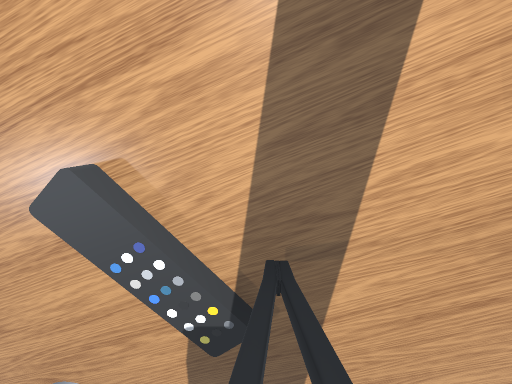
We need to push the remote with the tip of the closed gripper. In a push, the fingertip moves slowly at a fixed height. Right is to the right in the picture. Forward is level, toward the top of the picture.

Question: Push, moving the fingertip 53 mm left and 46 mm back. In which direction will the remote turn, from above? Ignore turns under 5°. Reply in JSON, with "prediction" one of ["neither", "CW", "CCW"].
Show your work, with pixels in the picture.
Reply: The push goes from (276, 267) to (202, 318).
In the picture, it goes mostly left.
The center of mass is at (159, 269). Projected to the push's height, it's at (156, 272).
The push's line passes below the center of mass.
Pushing left, below the center of mass, turns it clockwise.
Answer: {"prediction": "CW"}

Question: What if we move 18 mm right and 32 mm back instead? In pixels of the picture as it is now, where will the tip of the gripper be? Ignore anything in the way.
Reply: (300, 306)

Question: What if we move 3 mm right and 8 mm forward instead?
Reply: (282, 257)
